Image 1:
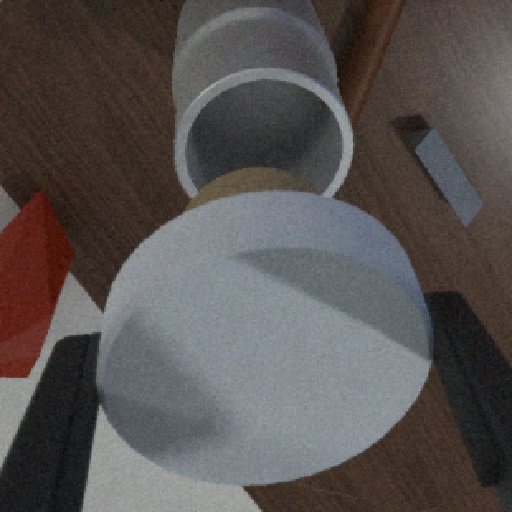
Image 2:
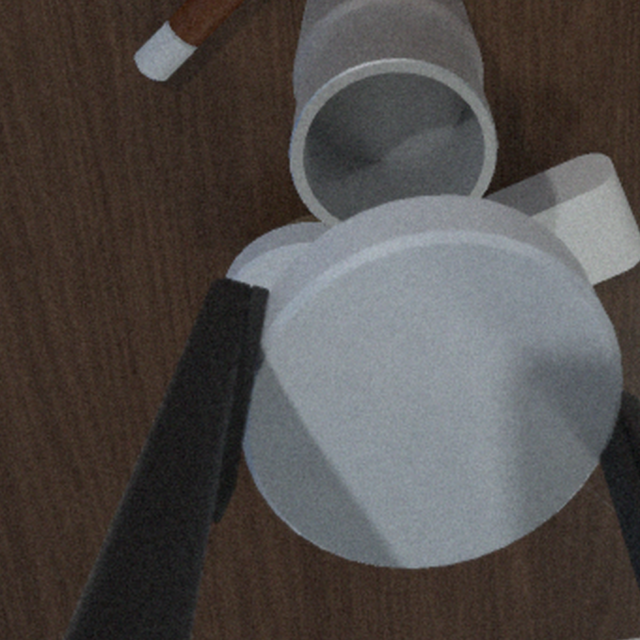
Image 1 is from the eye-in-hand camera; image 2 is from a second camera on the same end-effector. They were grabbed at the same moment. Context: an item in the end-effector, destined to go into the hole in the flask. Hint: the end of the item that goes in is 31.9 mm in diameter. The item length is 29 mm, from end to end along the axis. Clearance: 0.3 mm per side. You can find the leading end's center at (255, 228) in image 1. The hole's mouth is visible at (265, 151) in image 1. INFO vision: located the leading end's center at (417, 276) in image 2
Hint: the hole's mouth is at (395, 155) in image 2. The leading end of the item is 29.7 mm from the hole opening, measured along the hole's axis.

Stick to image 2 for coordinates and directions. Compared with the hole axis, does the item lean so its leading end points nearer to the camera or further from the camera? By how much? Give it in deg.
5 deg further
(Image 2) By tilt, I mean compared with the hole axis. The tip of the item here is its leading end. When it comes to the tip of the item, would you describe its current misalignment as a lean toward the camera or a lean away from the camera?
Away
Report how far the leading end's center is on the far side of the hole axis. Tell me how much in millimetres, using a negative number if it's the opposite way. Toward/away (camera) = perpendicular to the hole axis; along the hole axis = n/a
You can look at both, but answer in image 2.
4.0
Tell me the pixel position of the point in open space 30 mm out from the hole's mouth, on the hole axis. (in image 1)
(277, 241)
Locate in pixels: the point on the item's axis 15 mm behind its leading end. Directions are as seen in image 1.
(262, 297)
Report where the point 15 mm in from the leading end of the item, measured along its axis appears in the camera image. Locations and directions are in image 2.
(427, 339)
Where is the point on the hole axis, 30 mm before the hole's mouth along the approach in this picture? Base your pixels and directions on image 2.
(402, 256)
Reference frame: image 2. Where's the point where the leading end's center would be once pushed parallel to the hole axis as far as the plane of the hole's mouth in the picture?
(407, 174)
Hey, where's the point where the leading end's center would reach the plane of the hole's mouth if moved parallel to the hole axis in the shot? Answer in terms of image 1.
(247, 141)
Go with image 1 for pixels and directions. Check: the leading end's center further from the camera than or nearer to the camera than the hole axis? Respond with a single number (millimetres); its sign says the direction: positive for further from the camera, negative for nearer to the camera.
-2.9
